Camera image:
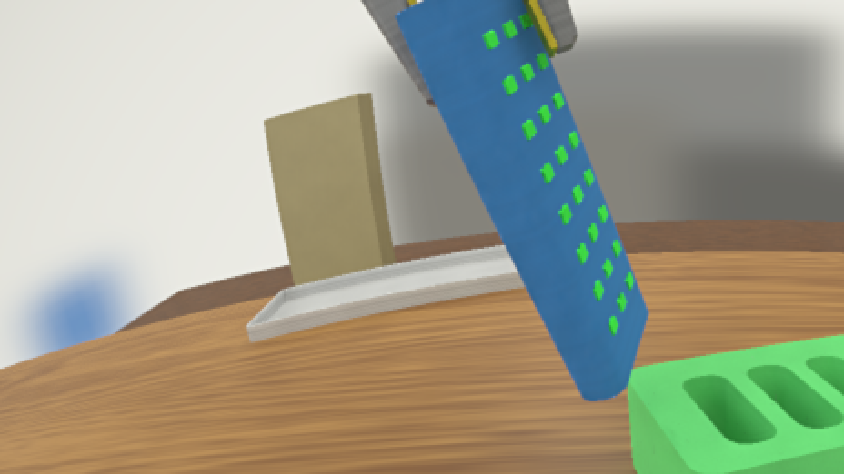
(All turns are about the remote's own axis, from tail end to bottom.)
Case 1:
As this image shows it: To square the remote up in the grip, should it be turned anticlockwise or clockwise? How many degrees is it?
Anticlockwise, 30°
